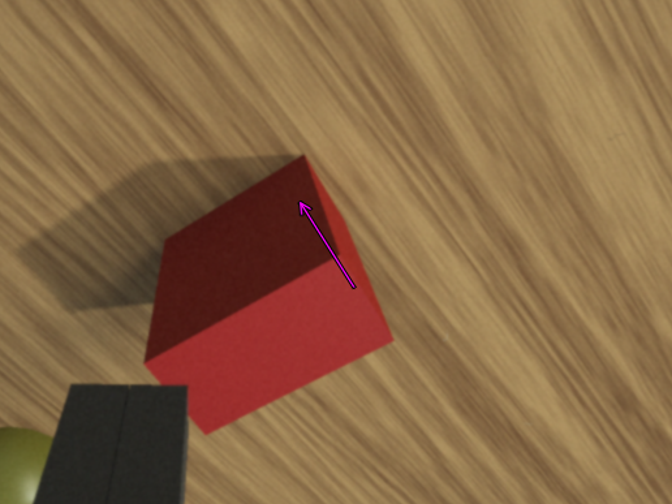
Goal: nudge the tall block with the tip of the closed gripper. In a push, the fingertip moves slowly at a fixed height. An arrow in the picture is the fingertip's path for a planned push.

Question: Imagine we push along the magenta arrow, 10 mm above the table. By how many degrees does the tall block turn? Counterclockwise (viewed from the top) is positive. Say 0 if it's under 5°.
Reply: 43
